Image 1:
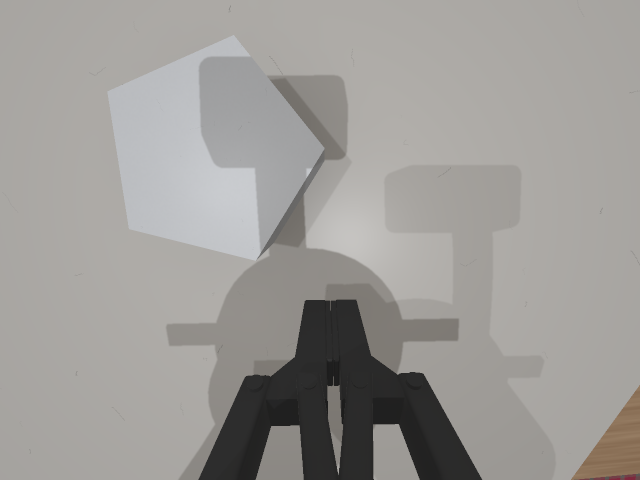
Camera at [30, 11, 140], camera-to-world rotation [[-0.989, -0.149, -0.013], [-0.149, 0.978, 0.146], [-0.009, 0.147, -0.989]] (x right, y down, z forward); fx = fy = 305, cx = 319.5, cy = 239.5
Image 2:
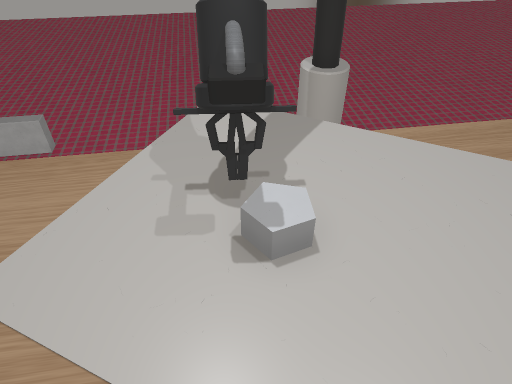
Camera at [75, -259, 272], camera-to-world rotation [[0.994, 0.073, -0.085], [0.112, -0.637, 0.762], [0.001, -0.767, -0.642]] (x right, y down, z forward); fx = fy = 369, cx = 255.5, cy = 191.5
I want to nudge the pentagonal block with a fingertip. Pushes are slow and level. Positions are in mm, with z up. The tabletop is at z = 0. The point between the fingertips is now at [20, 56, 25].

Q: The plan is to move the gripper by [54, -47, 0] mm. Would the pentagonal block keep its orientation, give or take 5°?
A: No

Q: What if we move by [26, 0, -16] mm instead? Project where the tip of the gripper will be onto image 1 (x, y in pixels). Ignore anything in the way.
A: [271, 290]

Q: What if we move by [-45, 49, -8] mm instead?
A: [413, 424]
